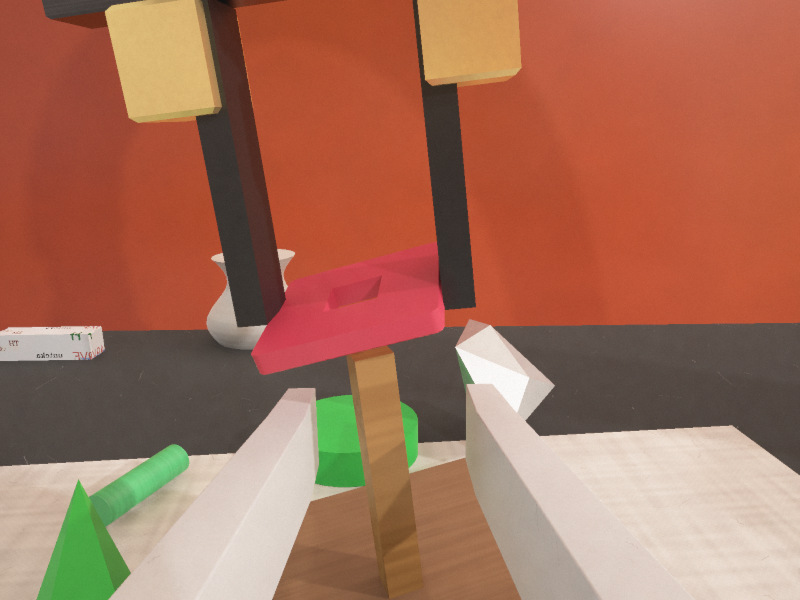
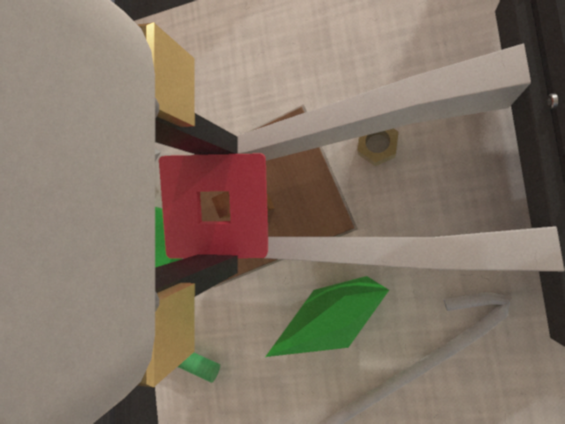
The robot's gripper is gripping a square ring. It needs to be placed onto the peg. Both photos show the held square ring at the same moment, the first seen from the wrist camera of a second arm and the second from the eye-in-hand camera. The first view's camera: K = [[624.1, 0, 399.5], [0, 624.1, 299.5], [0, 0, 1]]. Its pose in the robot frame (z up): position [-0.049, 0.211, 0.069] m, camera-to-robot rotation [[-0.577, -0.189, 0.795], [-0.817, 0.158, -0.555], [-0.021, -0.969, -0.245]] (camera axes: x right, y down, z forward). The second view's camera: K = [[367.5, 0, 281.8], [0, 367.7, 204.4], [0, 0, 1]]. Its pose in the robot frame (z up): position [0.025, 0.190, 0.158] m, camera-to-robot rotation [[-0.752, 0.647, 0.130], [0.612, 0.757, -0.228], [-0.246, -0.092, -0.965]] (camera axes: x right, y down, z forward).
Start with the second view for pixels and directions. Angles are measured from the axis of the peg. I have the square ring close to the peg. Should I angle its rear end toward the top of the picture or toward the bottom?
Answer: Top
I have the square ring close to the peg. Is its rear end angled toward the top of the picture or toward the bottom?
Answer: Bottom
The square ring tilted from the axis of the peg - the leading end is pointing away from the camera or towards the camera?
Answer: away
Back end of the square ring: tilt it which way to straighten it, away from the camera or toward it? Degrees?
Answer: Away from the camera, 9°
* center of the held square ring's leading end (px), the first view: [360, 311]
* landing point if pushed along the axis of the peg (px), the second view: [225, 205]
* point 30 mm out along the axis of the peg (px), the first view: [350, 214]
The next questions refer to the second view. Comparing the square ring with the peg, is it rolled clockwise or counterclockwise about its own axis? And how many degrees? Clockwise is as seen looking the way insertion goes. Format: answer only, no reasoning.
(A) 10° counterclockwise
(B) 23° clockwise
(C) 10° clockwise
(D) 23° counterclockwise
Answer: B
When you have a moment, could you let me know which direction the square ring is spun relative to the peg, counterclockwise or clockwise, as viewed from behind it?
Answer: Clockwise
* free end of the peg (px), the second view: [224, 203]
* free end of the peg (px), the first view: [369, 351]
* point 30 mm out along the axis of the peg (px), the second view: [189, 203]
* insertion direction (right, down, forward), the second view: [0.21, 0.00, 0.98]
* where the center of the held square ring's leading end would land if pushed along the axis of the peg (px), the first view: [366, 351]
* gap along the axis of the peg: 9.1 mm
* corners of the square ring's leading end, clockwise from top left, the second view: [163, 155], [265, 153], [268, 254], [170, 254]
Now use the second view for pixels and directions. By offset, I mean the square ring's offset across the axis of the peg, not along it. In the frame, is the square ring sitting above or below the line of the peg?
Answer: Below
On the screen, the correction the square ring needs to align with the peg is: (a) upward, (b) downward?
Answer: (a) upward
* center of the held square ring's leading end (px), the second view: [216, 205]
